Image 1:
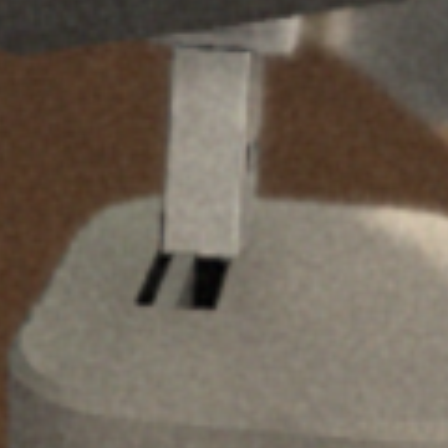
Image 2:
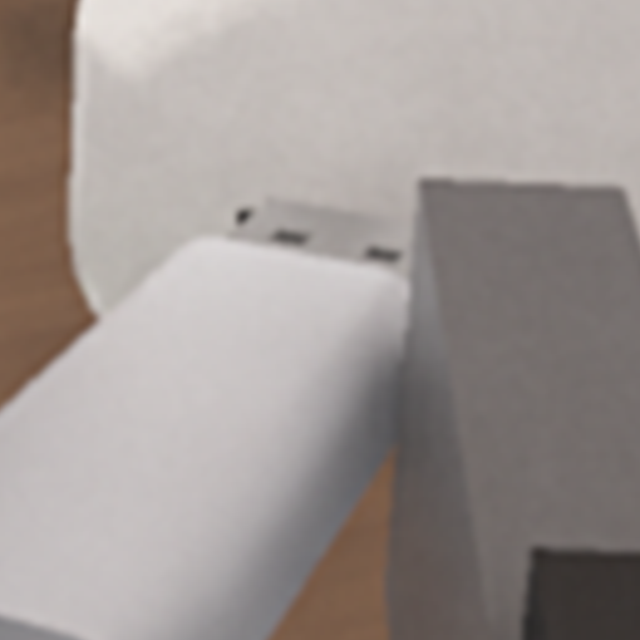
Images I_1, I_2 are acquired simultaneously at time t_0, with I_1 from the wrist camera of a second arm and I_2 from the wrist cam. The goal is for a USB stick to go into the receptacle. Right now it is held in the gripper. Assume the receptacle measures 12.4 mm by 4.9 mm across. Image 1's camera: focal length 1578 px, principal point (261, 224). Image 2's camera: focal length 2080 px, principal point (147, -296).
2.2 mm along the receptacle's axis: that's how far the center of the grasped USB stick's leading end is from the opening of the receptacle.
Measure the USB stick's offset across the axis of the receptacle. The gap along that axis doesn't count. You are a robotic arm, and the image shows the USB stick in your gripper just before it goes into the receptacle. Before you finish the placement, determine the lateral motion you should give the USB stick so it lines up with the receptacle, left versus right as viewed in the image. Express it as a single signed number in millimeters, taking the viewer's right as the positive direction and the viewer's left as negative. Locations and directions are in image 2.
-1.4 mm

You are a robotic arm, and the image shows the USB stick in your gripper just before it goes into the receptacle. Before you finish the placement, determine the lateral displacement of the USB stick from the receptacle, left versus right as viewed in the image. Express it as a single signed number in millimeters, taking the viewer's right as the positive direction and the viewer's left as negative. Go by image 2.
+1.4 mm

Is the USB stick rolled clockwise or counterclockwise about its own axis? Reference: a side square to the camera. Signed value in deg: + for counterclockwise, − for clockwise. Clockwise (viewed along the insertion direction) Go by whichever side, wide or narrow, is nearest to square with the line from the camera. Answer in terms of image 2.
35

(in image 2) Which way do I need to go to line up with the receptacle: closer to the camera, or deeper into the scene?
Deeper into the scene.

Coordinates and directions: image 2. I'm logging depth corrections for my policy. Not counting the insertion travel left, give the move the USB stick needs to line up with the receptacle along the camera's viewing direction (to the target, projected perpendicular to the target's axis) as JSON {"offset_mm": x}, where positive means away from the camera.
{"offset_mm": 1.5}

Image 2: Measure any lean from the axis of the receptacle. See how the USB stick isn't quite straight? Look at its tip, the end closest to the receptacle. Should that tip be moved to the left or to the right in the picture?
Left

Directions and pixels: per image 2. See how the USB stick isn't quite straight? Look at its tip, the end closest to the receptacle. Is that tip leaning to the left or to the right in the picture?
Right

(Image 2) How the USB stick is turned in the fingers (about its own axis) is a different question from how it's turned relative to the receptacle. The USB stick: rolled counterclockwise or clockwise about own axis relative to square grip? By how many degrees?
0°
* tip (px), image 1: (208, 247)
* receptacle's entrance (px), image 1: (188, 271)
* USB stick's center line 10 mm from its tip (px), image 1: (219, 82)
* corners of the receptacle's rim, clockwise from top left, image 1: (164, 235), (237, 241), (215, 311), (133, 305)
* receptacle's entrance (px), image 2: (339, 256)
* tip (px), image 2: (364, 250)
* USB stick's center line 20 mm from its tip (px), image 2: (244, 389)
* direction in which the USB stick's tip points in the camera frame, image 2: [0.39, -0.10, 0.92]
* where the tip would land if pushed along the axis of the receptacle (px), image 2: (366, 236)
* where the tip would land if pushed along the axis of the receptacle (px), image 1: (207, 281)

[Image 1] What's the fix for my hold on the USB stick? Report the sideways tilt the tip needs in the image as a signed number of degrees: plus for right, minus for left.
2°

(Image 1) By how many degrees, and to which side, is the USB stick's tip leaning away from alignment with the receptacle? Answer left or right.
2 degrees, left
